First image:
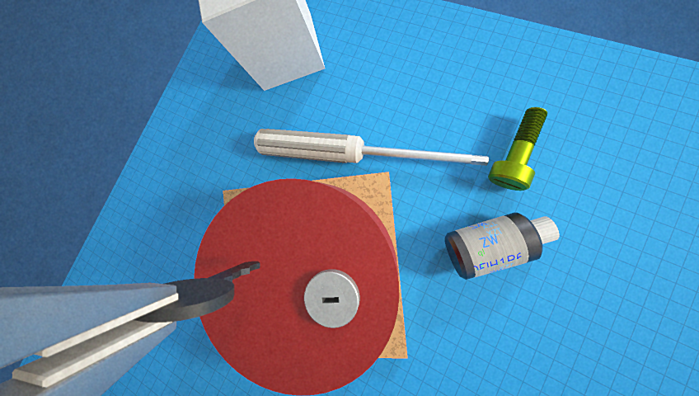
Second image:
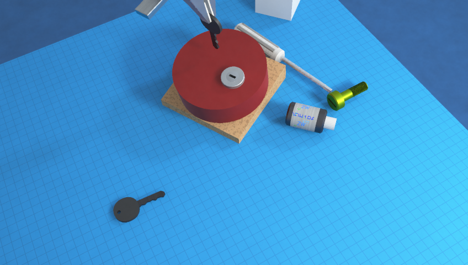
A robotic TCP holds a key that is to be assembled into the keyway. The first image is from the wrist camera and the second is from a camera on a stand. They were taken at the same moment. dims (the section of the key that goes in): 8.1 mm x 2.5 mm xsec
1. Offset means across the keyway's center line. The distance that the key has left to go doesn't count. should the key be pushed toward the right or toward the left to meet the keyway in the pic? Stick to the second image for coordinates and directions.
toward the right

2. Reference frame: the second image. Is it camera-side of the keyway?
No.

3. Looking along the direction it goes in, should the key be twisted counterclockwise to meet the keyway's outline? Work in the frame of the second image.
Yes.

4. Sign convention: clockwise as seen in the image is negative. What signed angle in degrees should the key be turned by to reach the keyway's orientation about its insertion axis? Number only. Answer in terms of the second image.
6

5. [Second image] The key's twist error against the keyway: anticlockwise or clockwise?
The twist error is clockwise.
